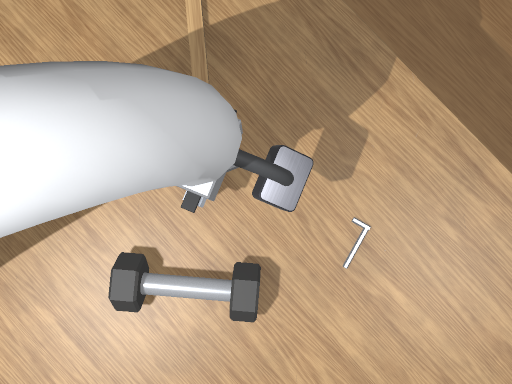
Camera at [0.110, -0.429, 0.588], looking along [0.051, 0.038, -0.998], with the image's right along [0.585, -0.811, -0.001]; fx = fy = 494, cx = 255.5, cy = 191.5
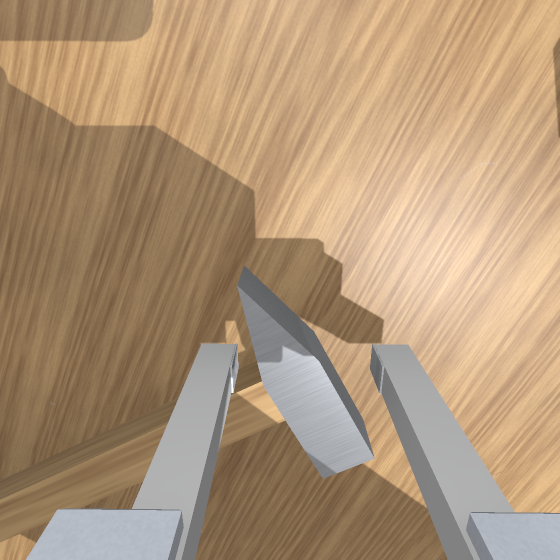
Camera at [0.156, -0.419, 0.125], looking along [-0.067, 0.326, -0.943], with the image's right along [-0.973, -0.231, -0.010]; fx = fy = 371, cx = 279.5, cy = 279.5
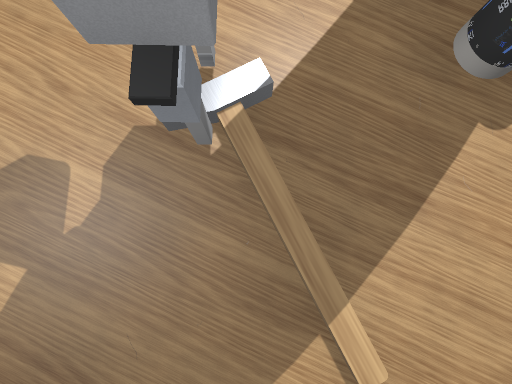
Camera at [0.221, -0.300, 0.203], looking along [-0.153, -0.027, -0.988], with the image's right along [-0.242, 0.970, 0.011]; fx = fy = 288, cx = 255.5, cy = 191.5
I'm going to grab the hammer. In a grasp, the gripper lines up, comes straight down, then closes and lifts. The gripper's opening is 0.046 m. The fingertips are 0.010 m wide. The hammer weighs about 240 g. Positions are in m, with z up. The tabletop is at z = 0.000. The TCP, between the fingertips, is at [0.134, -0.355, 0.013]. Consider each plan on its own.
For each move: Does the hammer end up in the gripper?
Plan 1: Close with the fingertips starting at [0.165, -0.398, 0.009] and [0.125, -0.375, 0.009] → No.
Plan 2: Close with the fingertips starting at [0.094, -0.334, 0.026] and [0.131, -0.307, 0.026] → No.
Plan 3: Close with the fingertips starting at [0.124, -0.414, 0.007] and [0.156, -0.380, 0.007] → No.
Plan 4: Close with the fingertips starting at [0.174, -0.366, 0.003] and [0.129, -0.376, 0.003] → Yes.
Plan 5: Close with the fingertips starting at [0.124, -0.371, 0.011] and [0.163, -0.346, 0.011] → Yes.
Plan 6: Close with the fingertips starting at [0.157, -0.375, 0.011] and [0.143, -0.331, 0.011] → No.
